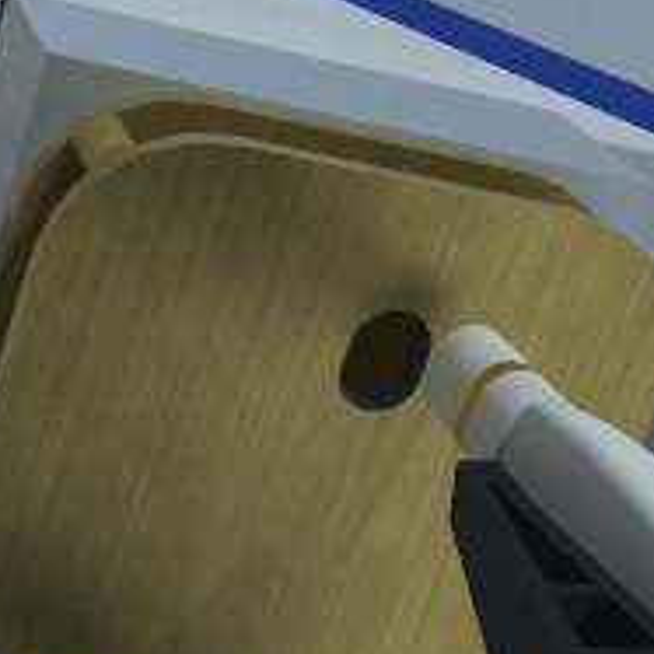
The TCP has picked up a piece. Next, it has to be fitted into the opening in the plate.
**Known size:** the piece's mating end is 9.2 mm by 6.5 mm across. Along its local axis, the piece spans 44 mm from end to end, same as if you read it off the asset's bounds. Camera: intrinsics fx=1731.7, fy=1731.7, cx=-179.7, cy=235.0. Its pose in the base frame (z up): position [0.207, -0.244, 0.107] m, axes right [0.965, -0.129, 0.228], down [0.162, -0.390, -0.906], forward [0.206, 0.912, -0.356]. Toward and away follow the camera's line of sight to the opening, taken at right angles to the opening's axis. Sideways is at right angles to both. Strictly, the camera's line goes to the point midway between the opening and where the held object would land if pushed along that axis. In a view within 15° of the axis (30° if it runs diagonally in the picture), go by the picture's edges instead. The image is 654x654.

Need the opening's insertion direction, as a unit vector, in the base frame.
[0.09, 1.00, 0.00]

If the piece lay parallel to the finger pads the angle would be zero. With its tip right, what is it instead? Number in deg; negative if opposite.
-4.3

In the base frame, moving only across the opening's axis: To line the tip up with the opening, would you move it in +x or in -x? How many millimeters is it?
3.9 mm -x

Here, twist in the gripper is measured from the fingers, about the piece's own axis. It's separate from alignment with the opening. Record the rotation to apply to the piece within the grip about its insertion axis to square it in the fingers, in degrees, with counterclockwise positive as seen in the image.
+15.0°

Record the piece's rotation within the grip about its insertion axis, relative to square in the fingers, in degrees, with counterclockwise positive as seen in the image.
-15.0°

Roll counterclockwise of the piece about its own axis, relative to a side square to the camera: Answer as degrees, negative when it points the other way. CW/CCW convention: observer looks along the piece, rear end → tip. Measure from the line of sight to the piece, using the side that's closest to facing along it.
30.8
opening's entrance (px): [385, 361]
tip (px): [462, 370]
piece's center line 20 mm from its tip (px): [564, 479]
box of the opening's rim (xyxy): [343, 315, 426, 407]
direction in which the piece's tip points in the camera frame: [-0.05, -0.36, 0.93]
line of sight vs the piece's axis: 34.1°
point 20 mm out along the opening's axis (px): [468, 469]
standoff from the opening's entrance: 6.2 mm
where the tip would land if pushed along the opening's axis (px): [436, 340]
